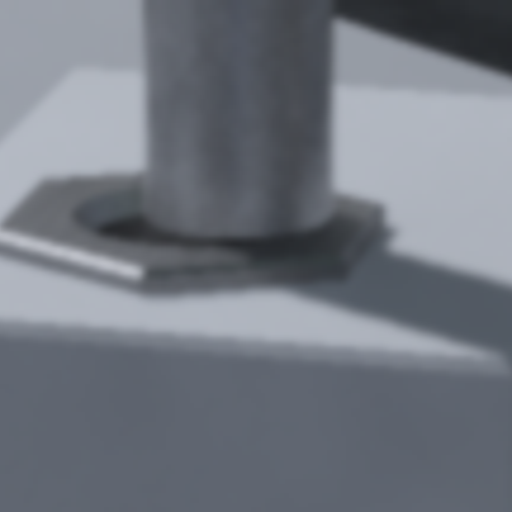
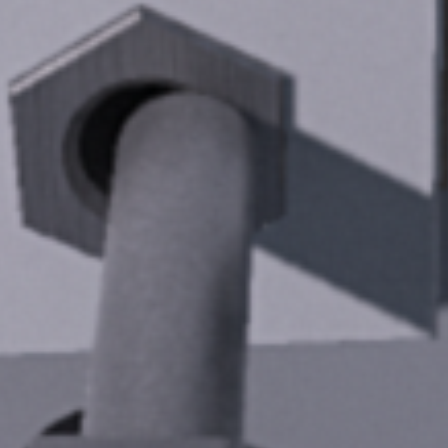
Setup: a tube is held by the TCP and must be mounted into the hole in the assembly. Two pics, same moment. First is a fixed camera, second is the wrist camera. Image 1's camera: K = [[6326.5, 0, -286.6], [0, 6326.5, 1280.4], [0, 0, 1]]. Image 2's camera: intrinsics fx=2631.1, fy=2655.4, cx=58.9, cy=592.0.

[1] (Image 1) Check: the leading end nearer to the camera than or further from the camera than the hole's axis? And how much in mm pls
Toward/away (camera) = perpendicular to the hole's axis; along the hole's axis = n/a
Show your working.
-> Image 1: leading end at [239, 213], hole at [188, 216]
Image 2: leading end at [187, 156], hole at [148, 155]
Let g be the gap along the axis, d the offset away from image 1's camera, and s the offset to the right in image 1
s ≈ 3.0 mm
In image 1 it looks 0.2 mm out along the axis: 0.96 g + 0.26 d = 0.2
In image 2 it looks -0.1 mm out along the axis: 0.51 g - 0.83 d - 0.25 s = -0.1
Solving: g = 0.4 mm, d = -0.6 mm
Answer: nearer, 0.6 mm
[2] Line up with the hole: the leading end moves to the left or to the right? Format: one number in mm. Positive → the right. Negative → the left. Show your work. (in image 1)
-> Leading end at [239, 213], hole at [188, 216]
Gap along the axis ≈ 0.4 mm
Pushed straight in, it lands at [239, 219]
Its miss has a component of 50.7 px to the right
Scale that way ≈ 16.72 px/mm
Offset = 50.7 / 16.72 = 3.0 mm
Answer: -3.0
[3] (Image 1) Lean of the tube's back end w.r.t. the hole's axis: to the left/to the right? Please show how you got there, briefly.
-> Leading end at [239, 213]
10 mm back along its center line: [238, 47]
If it were straight, that would be at [244, 48]
The difference has a component of 6.3 px to the left
At about 16.94 px/mm, that's 6.3 / 16.94 = 0.4 mm
Its back end leans asin(0.4 / 10) = 2° that way, so its leading end points to the right
Answer: left
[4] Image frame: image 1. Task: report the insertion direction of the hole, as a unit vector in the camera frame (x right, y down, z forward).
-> [0.00, 0.91, 0.42]
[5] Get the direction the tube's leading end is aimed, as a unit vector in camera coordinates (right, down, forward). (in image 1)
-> [0.04, 0.91, 0.41]
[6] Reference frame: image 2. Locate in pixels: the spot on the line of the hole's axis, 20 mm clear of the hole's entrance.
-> [144, 294]
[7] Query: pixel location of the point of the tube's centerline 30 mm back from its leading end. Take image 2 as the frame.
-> [168, 372]
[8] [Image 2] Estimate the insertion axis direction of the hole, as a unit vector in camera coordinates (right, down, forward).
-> [0.04, -0.64, 0.77]
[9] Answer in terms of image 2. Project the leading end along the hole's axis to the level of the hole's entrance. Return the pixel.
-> [187, 153]
